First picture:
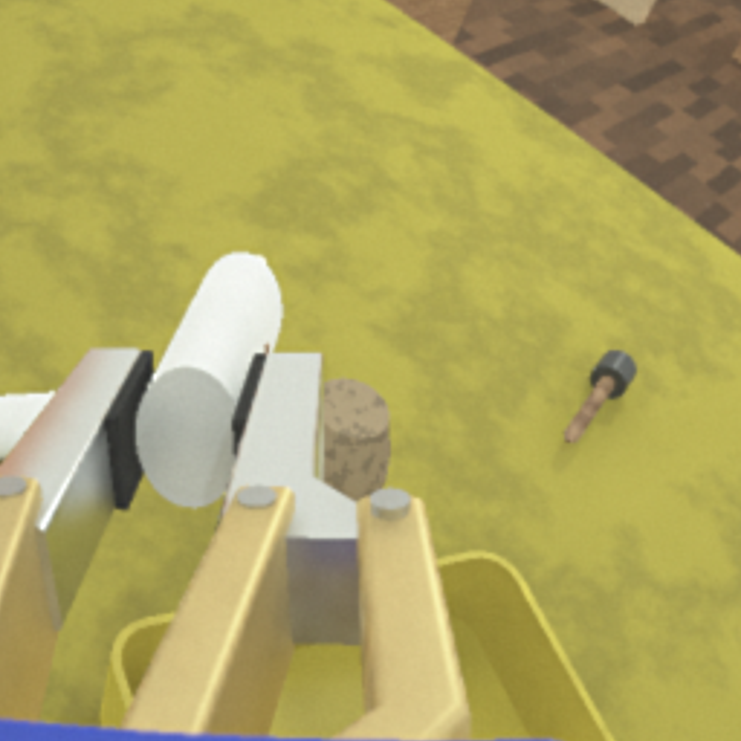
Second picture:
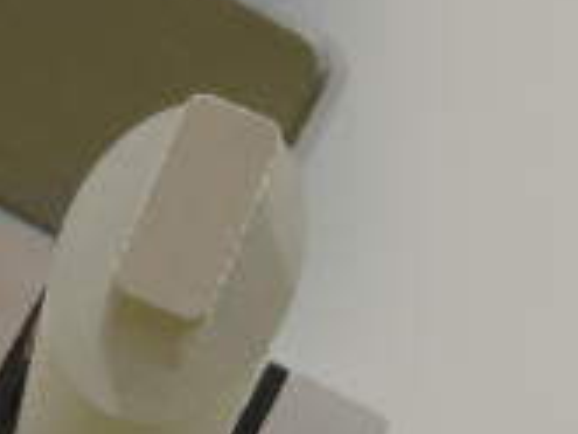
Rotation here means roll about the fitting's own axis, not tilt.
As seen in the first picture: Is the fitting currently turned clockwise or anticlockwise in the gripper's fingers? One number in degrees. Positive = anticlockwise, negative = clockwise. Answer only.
-5
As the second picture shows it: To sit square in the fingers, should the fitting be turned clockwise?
Yes
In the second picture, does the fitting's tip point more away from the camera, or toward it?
Toward
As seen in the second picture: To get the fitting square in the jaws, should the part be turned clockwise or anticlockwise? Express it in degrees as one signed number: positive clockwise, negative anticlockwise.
5
